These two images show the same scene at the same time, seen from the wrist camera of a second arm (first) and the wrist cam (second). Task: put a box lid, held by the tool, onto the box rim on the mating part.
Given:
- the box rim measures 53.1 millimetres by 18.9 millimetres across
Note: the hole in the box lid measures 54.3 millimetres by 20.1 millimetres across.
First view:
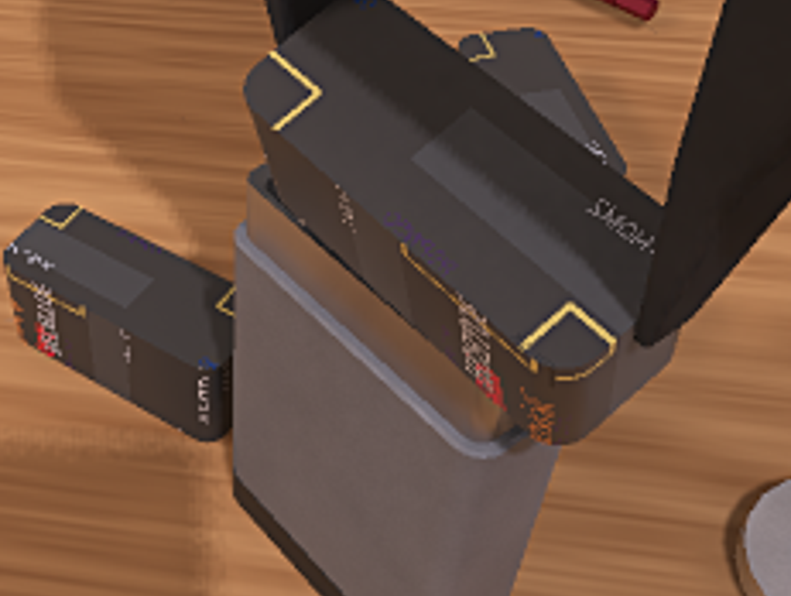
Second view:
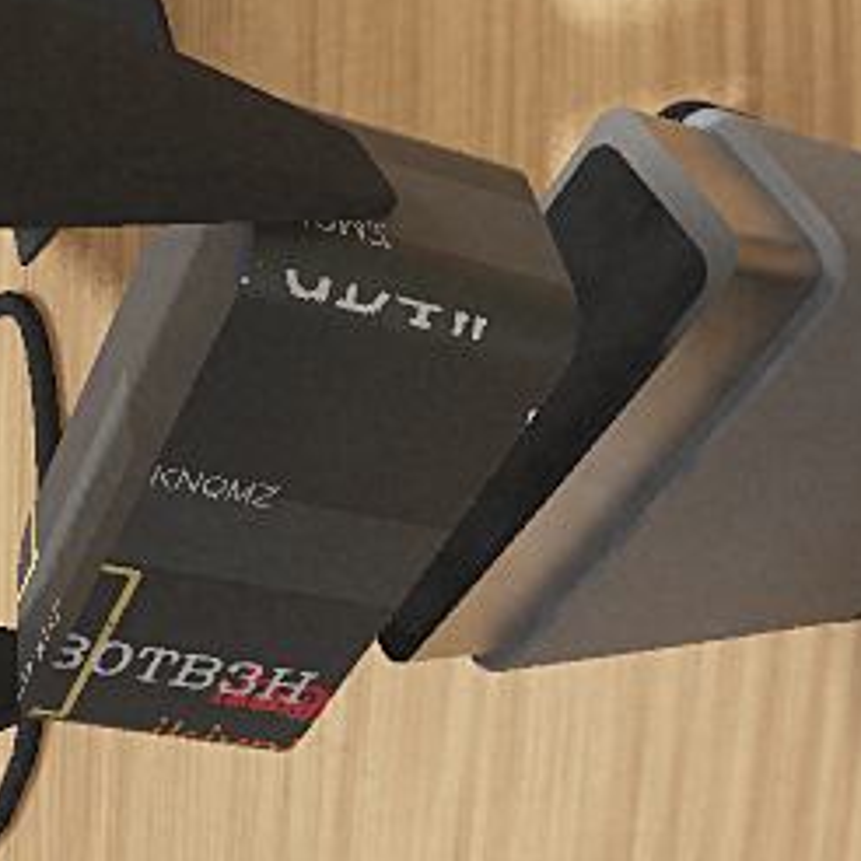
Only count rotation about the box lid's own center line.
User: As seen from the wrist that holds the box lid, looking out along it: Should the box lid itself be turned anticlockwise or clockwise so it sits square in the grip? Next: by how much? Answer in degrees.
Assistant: 0.8 deg anticlockwise
